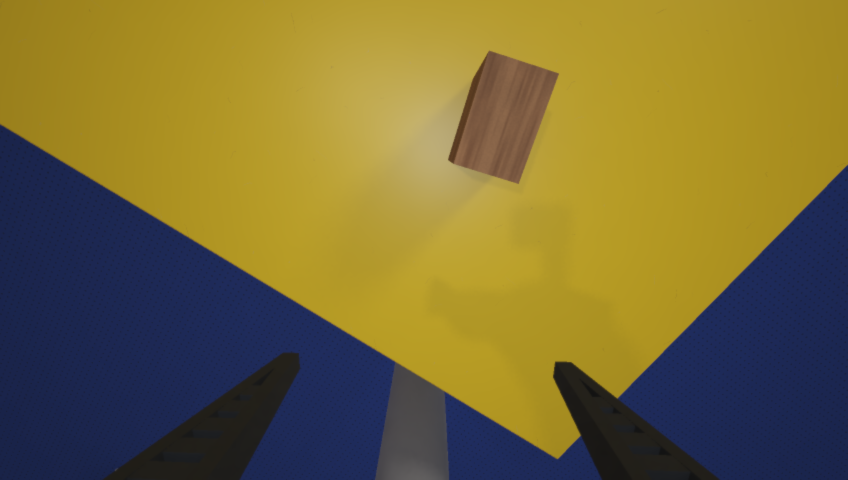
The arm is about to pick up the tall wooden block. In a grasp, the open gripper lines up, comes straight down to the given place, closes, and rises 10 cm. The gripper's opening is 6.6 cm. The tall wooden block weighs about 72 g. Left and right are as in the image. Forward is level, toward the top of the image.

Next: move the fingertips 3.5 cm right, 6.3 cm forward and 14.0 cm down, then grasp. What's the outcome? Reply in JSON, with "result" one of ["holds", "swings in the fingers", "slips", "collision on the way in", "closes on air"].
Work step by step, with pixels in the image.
Open fingertips: (434, 132) and (543, 135)
Their height above the table: 2.3 cm
Way in: clear.
The fingers overlap it by 4.3 cm from their tips.
Width at the pads: 3.7 cm
Once gripped, the pads press on it about 15° from head-on.
Weight: about 72 g
Center of mass: (492, 124), 0.5 cm horizontally from the middle of where it's gripped
The pads can hold that.
Answer: {"result": "holds"}

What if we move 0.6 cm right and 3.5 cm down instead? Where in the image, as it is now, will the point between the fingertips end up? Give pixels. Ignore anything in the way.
(445, 305)

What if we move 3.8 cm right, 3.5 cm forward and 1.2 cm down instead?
(572, 222)
